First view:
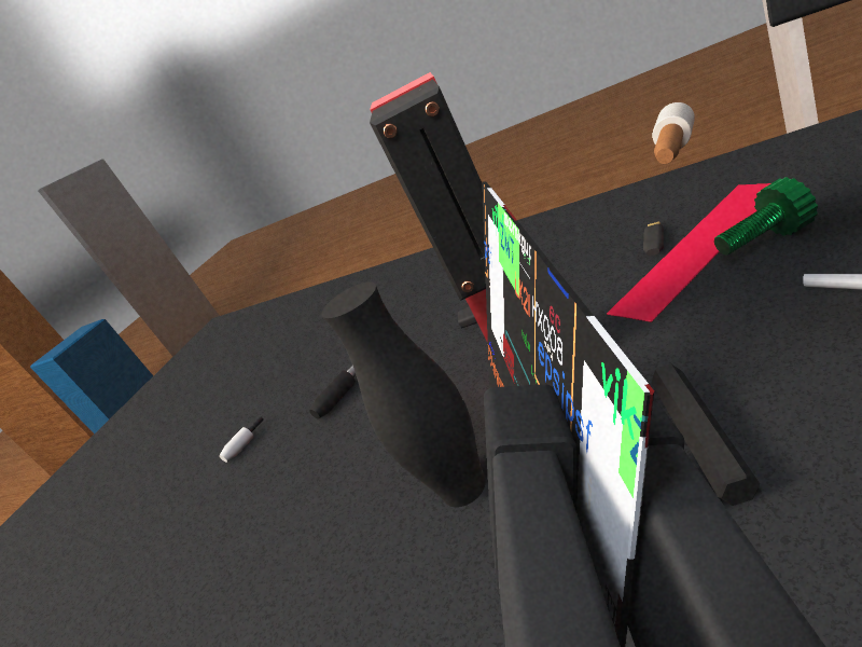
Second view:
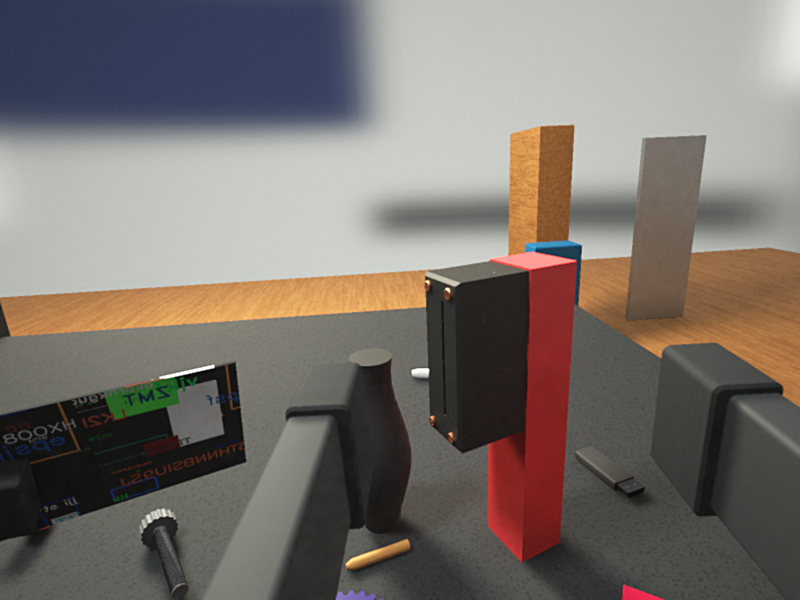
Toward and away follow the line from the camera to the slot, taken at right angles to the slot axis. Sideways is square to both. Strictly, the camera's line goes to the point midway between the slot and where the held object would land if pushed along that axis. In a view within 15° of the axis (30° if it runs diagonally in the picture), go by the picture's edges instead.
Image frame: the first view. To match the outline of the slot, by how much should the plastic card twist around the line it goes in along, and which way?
Anticlockwise, 21.6°.
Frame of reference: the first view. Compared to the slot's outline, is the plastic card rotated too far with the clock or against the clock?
with
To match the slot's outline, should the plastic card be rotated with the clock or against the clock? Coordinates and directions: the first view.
against
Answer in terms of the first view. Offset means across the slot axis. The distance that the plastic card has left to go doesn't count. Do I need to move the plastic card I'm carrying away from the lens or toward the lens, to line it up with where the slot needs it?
I need to move it toward the lens.
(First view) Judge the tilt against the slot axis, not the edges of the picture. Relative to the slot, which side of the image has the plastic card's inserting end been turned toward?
Left
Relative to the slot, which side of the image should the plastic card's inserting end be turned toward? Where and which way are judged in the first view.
Right
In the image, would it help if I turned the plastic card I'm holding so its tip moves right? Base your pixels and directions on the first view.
Yes
